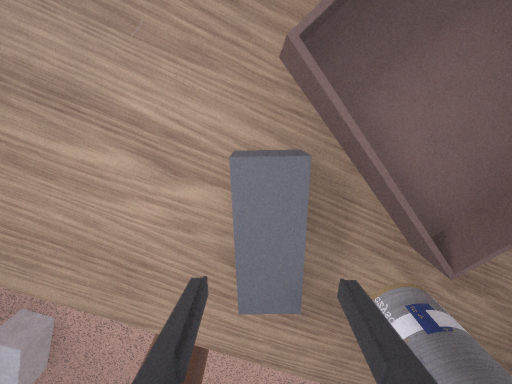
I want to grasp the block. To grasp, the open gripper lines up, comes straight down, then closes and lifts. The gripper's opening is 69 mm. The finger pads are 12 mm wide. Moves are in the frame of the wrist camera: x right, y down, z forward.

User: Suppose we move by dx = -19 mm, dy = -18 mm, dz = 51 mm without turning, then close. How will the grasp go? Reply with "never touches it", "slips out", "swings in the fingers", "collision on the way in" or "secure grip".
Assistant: collision on the way in

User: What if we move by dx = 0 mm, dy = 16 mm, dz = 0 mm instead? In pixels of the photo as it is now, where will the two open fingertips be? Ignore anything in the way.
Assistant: (208, 315) and (338, 318)

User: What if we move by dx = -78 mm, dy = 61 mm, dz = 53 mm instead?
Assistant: (123, 332) and (211, 333)
